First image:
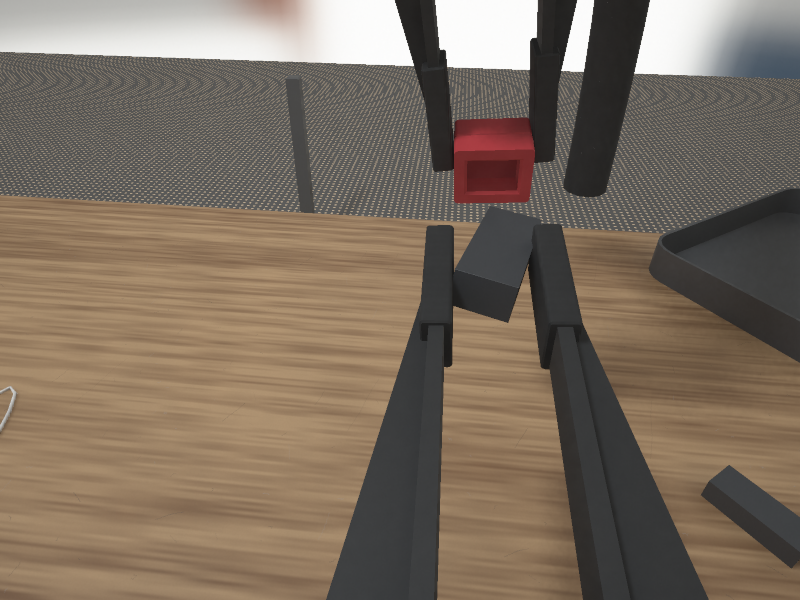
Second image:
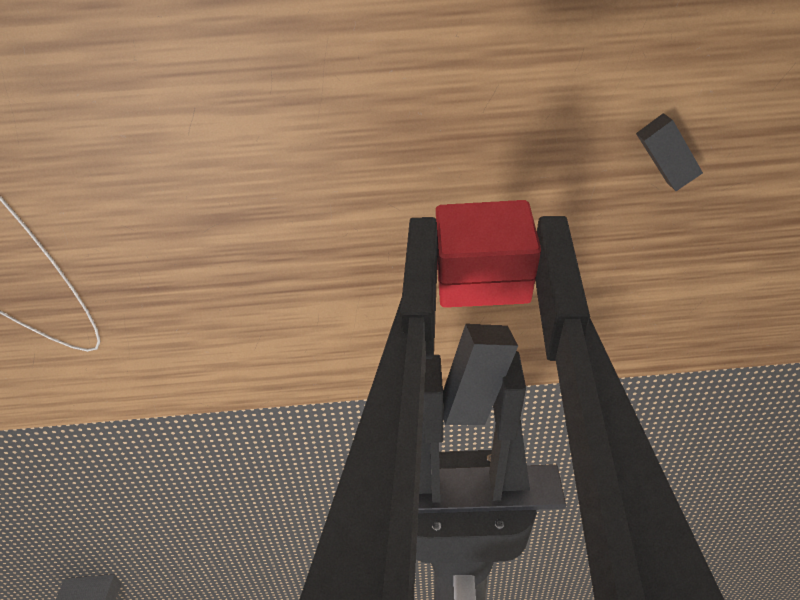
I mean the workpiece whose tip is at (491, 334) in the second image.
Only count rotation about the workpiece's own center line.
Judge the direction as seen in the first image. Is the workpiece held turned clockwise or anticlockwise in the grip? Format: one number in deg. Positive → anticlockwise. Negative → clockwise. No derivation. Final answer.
-10
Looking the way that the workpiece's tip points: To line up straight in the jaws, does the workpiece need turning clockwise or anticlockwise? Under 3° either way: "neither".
Anticlockwise
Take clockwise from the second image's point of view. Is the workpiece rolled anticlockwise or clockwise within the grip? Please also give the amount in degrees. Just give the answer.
Anticlockwise, 10°
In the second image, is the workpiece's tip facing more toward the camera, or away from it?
Toward
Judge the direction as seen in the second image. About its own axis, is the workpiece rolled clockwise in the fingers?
No
